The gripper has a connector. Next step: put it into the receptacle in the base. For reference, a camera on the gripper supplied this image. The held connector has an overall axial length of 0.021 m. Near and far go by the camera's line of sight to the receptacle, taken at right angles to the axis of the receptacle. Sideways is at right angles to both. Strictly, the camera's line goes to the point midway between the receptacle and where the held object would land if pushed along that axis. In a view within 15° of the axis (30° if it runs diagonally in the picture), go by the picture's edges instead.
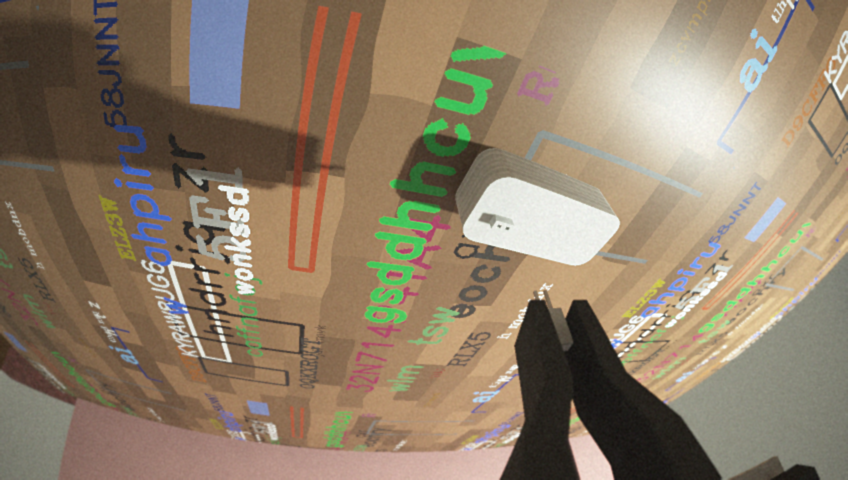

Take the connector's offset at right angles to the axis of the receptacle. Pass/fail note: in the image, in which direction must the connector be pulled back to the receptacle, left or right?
Left
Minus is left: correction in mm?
-4.6 mm
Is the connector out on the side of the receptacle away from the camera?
Yes
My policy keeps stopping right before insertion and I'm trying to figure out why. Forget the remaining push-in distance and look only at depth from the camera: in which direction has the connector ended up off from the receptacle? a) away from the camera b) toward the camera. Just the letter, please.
a
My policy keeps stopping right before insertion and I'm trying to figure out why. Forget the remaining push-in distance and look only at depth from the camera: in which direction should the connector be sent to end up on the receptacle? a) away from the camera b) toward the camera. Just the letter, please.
b
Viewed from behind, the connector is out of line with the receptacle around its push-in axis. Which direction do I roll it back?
Clockwise
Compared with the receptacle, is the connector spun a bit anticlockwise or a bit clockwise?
anticlockwise
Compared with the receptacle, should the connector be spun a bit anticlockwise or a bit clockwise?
clockwise
